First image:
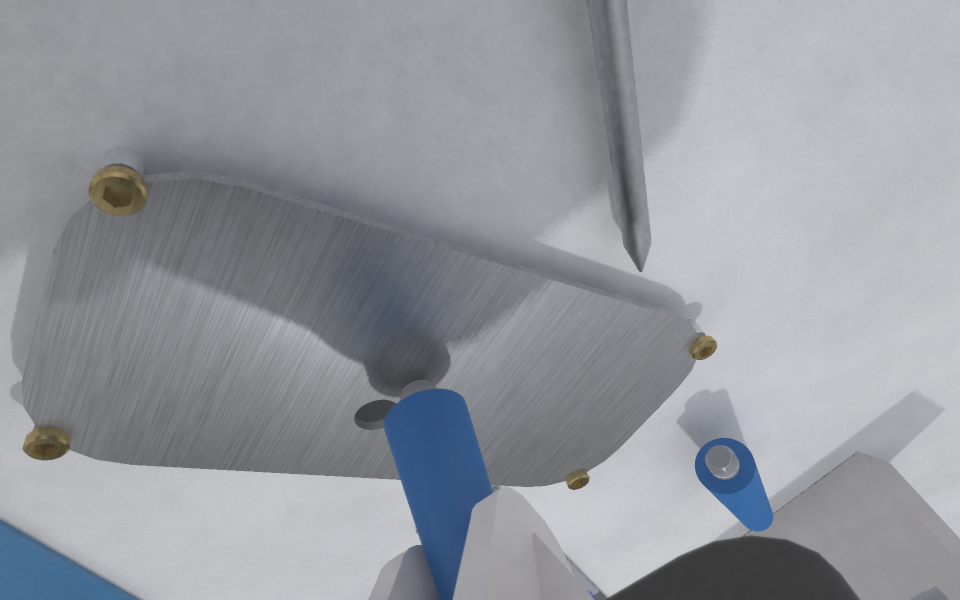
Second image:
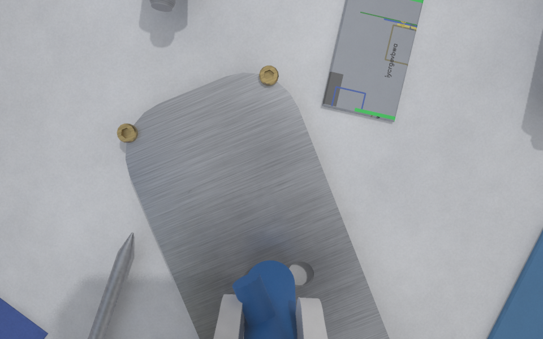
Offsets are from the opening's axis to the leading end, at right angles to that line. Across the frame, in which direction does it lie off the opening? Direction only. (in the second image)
left
